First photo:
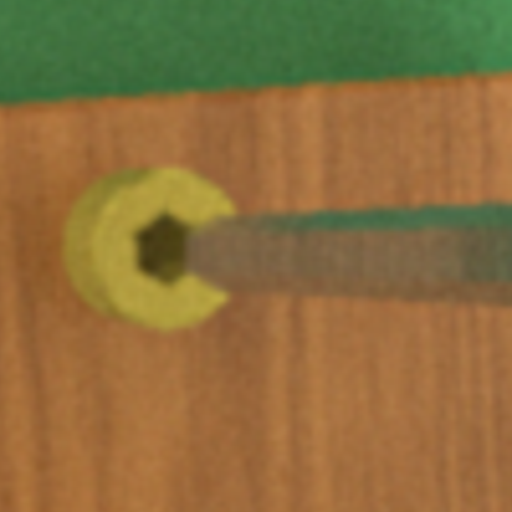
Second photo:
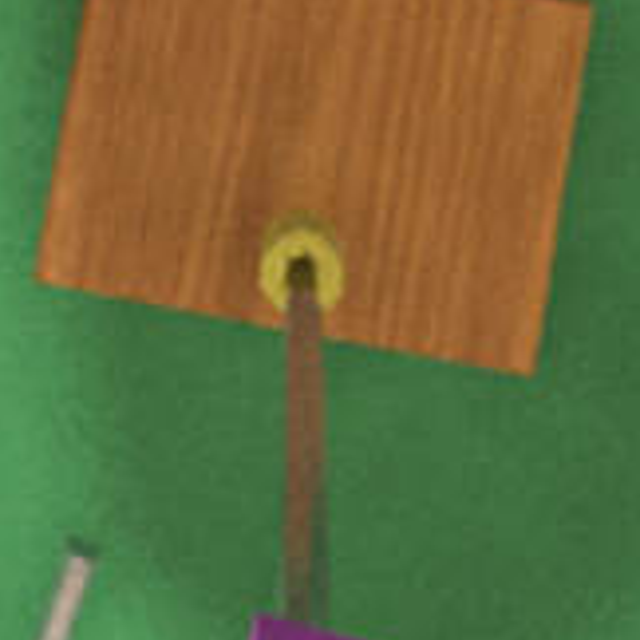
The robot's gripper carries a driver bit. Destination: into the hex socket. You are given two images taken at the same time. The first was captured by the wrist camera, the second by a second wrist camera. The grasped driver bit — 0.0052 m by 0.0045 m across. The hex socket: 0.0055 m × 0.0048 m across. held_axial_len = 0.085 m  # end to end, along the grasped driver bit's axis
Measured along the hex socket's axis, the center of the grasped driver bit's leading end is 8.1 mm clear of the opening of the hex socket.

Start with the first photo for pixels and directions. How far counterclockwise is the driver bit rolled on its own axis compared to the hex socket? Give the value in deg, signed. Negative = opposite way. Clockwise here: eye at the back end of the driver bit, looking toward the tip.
-5

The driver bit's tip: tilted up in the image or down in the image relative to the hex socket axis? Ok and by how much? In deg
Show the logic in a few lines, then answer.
Tip at [215, 253]
30 mm back along its center line: [436, 254]
If it were straight, that would be at [437, 280]
The difference has a component of 26.5 px up in the image
At about 18.6 px/mm, that's 26.5 / 18.6 = 1.4 mm
Its back end leans asin(1.4 / 30) = 3° that way, so its tip points down in the image
Final answer: down, 3 degrees
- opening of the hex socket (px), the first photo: [171, 249]
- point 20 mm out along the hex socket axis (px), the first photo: [290, 264]
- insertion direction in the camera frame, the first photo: [-0.26, -0.05, 0.97]
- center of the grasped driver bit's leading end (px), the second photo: [302, 306]
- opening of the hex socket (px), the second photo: [301, 276]
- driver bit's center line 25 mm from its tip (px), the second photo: [302, 424]
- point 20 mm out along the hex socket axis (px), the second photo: [303, 352]
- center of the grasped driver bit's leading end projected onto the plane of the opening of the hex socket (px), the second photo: [301, 276]
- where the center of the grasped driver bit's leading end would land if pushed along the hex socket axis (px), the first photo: [171, 248]
